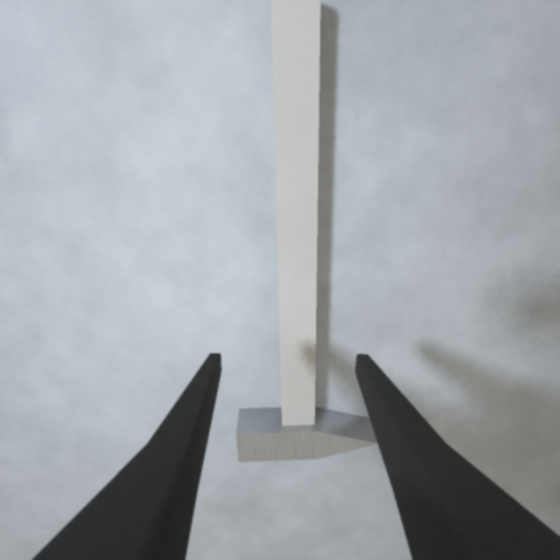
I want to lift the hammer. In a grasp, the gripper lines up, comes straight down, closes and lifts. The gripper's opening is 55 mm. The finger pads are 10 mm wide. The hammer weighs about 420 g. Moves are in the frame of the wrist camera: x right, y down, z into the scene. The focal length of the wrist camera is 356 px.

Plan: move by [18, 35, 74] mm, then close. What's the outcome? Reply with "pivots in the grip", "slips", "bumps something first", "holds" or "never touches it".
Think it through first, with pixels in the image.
Open fingertips: [270, 391] and [359, 391]
Their height above the table: 30 mm
Way in: clear.
Between the pads: nothing. They close 11 mm short of it.
Answer: never touches it

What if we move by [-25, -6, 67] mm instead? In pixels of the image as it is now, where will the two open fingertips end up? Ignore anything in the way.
[198, 325] and [290, 326]

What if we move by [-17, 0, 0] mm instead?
[180, 361] and [314, 362]

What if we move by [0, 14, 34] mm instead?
[232, 373] and [341, 373]

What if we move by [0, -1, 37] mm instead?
[233, 342] and [340, 343]

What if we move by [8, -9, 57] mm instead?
[252, 322] and [348, 322]

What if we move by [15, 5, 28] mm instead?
[261, 357] and [373, 358]

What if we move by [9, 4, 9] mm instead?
[246, 366] and [372, 367]
